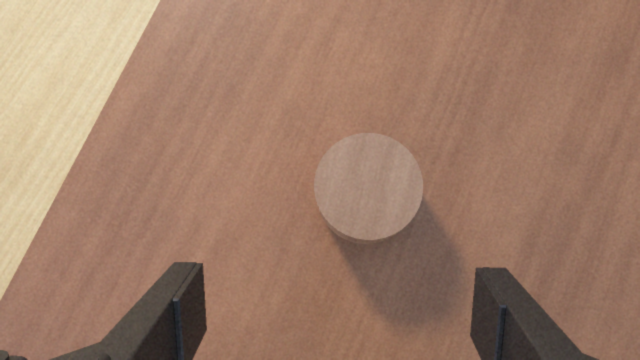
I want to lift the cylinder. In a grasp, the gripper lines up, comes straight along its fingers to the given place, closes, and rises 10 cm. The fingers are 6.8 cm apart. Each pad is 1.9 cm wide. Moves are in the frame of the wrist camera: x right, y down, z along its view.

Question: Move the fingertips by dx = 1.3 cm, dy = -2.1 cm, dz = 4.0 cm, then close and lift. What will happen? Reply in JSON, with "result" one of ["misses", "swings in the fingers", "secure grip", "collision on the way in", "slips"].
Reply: {"result": "misses"}
